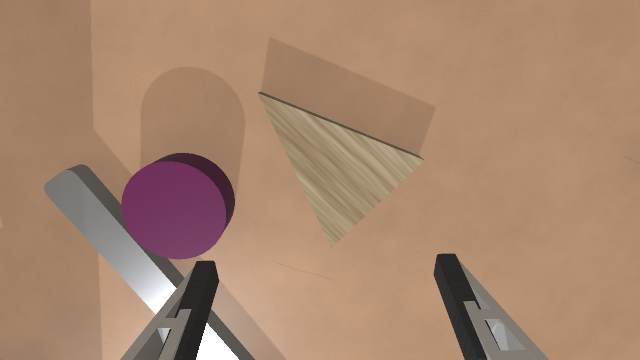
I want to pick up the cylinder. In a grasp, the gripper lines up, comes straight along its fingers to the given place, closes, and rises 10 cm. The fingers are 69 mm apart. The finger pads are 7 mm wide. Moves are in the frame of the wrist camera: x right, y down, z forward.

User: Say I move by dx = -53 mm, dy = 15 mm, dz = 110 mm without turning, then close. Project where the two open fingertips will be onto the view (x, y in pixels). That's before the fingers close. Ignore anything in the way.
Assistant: (179, 252) and (292, 249)

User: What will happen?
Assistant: A finger hits the cylinder on the way in.
